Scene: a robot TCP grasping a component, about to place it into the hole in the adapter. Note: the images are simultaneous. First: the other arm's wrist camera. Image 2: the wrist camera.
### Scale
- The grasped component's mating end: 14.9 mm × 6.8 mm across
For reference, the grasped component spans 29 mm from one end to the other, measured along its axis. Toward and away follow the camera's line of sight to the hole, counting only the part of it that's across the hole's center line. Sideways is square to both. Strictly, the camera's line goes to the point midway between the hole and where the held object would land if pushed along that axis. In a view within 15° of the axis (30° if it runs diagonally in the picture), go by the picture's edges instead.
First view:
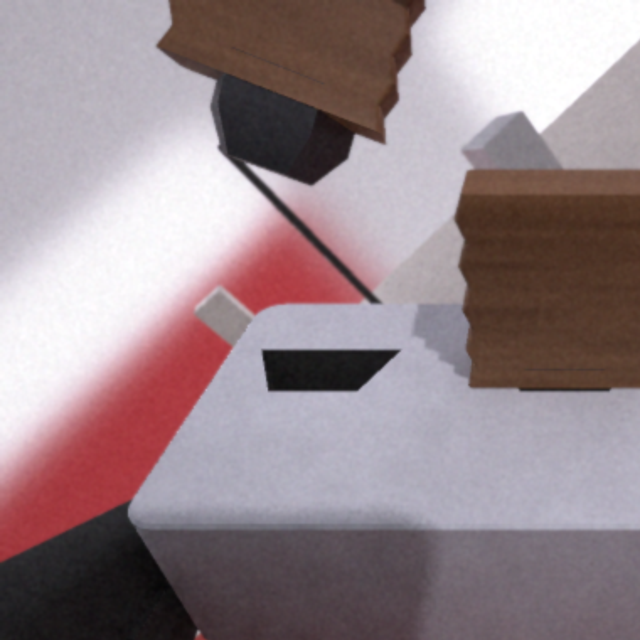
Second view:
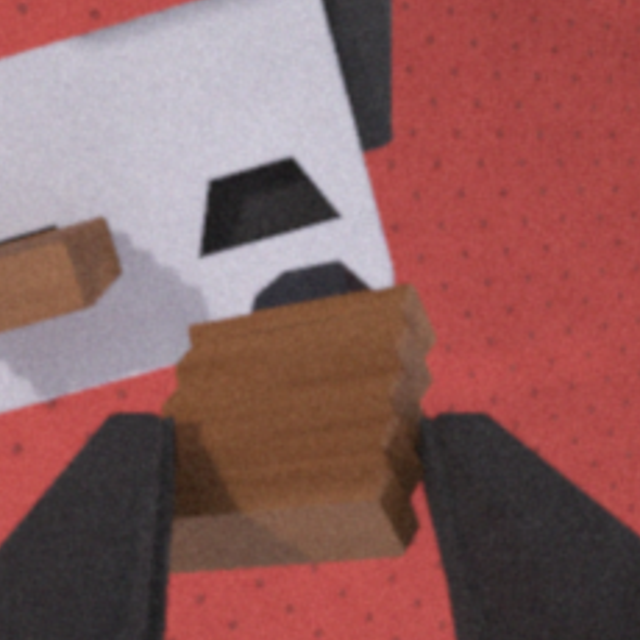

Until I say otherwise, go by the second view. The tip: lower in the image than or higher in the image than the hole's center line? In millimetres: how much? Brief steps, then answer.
Tip at x=319, y=281, hole at x=260, y=203
Gap along the axis ≈ 21.2 mm
Pushed straight in, it lands at x=308, y=253
Its miss has a component of 50.6 px toward the bottom of the picture
Scale that way ≈ 8.67 px/mm
Offset = 50.6 / 8.67 = 5.8 mm
Final answer: lower, 5.8 mm

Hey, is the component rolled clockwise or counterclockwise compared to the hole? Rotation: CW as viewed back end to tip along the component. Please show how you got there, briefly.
Across its tip, its midline runs from x=275, y=290 to x=365, y=272
Matched to the hole, that would run from x=274, y=287 to x=366, y=275
So it's rolled about 5° counterclockwise
Final answer: counterclockwise

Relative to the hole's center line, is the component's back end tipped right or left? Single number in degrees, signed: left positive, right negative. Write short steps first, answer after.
Tip at x=319, y=281
20 mm back along its center line: x=284, y=443
If it were straight, that would be at x=335, y=321
The difference has a component of 46.2 px left
At about 12.67 px/mm, that's 46.2 / 12.67 = 3.6 mm
Its back end leans asin(3.6 / 20) = 10° that way, so its tip points right
Final answer: 10

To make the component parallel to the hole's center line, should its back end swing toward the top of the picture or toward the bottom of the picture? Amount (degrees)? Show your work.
Tip at x=319, y=281
20 mm back along its center line: x=284, y=443
If it were straight, that would be at x=335, y=321
The difference has a component of 133.1 px toward the bottom of the picture
At about 12.29 px/mm, that's 133.1 / 12.29 = 10.8 mm
Its back end leans asin(10.8 / 20) = 33° that way, so its tip points toward the top of the picture
Final answer: up, 33°
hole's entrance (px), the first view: x=322, y=369
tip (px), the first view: x=262, y=167
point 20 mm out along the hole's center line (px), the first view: x=278, y=205
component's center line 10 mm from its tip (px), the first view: x=287, y=72
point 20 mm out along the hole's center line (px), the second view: x=261, y=219
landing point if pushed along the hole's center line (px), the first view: x=308, y=336

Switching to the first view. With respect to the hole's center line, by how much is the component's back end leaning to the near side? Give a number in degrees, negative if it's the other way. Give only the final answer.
-20

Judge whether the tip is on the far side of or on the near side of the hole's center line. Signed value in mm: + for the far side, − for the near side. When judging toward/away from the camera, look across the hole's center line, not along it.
8.0

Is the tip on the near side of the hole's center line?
no
